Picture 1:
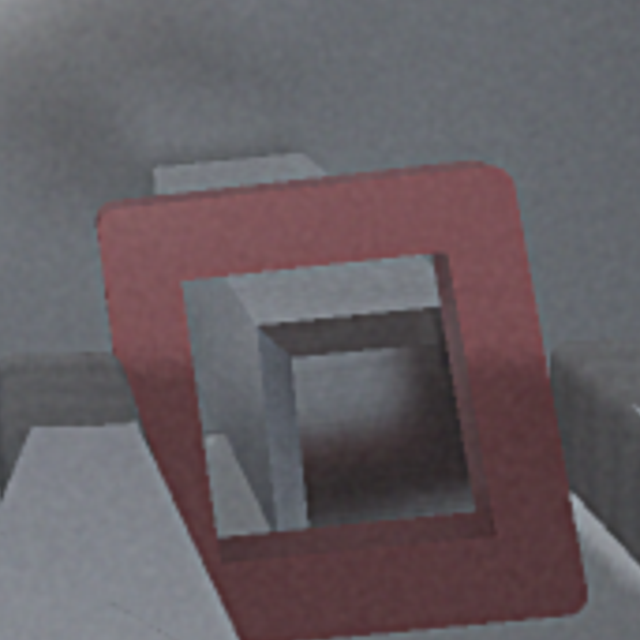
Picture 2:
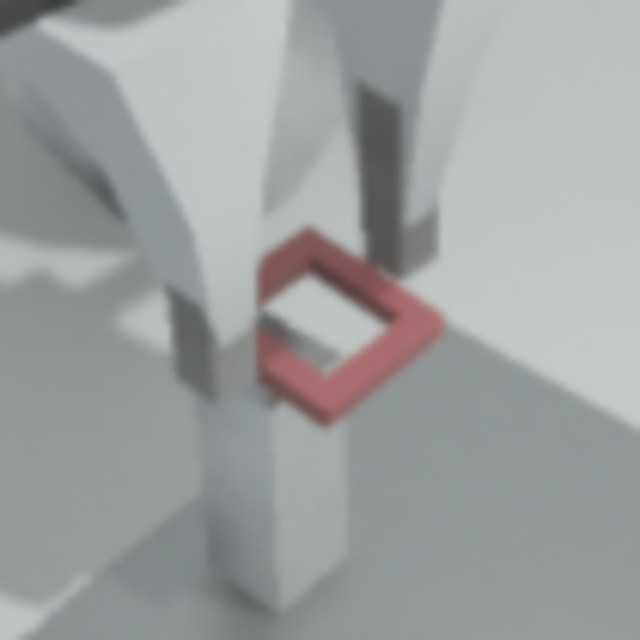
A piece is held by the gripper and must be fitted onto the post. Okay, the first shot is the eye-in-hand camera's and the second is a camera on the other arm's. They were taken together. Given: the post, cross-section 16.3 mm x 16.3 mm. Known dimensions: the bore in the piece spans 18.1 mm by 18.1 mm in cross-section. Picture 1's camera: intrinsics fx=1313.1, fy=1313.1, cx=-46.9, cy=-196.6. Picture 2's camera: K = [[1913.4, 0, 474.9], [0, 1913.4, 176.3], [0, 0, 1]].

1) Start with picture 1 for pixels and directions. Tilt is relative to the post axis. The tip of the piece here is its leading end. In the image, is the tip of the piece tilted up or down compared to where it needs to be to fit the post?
down
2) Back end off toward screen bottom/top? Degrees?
Toward screen top, 7°
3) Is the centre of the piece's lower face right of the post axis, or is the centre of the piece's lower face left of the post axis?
left
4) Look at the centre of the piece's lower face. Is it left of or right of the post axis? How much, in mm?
left, 5.5 mm
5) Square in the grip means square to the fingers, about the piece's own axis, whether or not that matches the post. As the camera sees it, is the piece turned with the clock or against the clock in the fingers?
against
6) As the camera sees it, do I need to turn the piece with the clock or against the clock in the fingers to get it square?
with
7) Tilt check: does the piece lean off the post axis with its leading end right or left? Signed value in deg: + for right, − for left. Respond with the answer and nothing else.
5
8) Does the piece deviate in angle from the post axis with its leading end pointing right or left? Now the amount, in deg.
right, 5°
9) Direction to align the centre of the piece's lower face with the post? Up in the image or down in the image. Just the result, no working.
down
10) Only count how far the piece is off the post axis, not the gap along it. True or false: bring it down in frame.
True
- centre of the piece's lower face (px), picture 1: (322, 387)
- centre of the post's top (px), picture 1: (385, 436)
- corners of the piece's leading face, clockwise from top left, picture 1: (92, 202), (490, 157), (566, 585), (148, 626)
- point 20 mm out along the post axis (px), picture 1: (505, 595)
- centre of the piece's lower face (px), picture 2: (314, 333)
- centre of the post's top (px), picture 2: (267, 349)
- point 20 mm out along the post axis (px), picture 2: (262, 248)
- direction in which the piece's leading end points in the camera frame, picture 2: [-0.18, 0.76, 0.62]
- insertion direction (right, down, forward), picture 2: [-0.03, 0.79, 0.61]
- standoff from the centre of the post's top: 2.9 mm
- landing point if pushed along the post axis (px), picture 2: (315, 347)
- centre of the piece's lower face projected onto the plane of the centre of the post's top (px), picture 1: (310, 371)
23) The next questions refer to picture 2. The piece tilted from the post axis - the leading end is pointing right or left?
left
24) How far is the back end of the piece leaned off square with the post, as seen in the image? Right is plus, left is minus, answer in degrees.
8°
